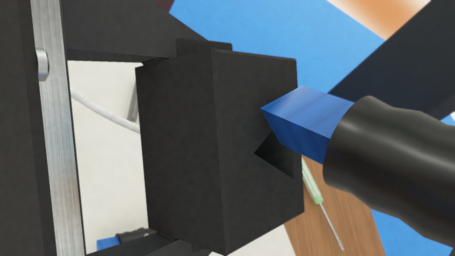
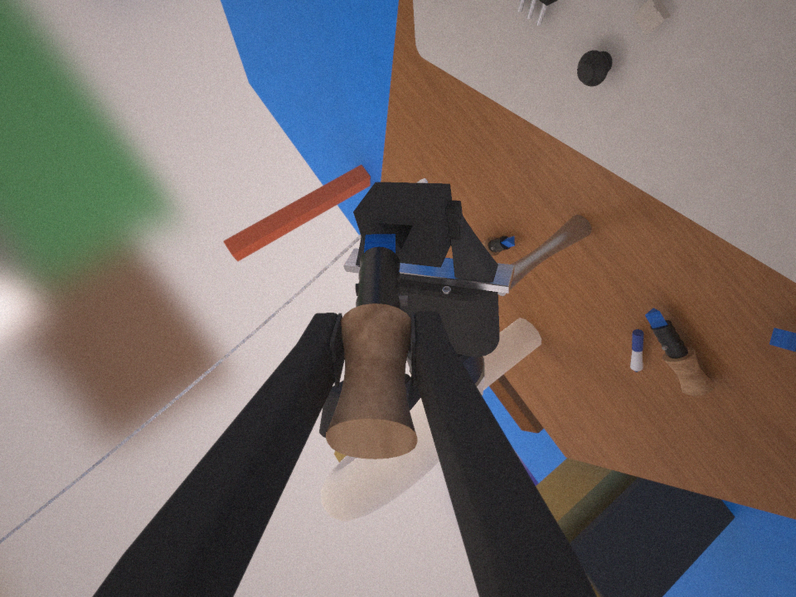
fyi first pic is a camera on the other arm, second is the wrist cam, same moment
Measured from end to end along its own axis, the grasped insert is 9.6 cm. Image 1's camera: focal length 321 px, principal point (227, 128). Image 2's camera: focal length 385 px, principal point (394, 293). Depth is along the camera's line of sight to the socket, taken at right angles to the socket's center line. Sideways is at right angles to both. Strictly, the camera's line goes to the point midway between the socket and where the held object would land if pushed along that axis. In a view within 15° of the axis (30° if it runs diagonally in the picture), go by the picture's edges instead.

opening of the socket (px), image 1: (280, 146)
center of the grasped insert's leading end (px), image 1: (280, 112)
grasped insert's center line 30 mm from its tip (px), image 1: (429, 175)
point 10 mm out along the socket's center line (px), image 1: (320, 148)
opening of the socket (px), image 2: (397, 233)
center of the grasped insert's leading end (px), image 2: (381, 240)
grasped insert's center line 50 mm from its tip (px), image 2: (377, 322)
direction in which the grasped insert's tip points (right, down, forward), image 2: [0.01, -0.73, 0.69]
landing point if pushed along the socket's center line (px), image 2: (383, 237)
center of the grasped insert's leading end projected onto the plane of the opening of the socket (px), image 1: (270, 113)
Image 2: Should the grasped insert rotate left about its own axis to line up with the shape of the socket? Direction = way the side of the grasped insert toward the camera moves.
yes
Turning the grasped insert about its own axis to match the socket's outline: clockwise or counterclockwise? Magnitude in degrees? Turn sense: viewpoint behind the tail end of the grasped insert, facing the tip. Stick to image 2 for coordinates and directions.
counterclockwise, 10°
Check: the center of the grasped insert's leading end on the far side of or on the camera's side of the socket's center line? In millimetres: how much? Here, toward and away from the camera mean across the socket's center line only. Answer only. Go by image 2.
far side, 7.4 mm
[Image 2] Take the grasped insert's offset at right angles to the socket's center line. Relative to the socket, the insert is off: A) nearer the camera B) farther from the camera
B
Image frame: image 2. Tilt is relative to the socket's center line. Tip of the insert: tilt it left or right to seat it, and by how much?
Right by 18°
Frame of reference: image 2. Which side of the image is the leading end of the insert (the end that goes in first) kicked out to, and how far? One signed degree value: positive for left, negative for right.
18°
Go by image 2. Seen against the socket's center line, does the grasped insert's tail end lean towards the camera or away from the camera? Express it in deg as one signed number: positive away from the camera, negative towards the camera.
-12
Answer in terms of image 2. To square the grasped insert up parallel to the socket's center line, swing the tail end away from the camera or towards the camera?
away
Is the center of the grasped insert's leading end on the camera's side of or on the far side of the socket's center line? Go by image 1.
camera's side
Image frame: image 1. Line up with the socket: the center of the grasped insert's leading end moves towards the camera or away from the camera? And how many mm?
away, 4.0 mm
